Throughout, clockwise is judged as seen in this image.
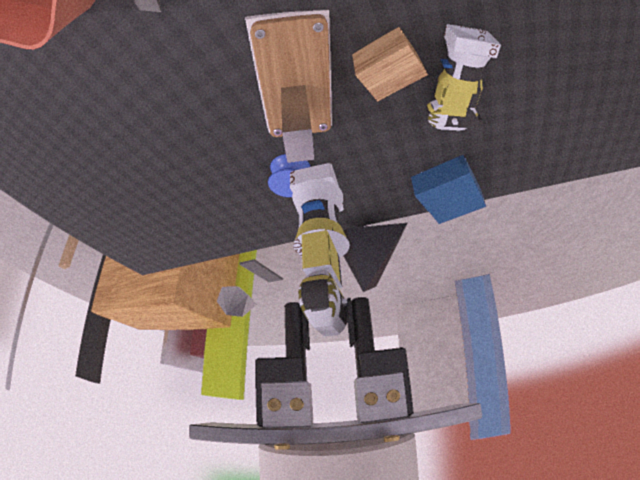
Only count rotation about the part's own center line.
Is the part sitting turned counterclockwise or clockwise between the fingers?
counterclockwise

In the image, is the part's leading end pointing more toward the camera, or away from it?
away
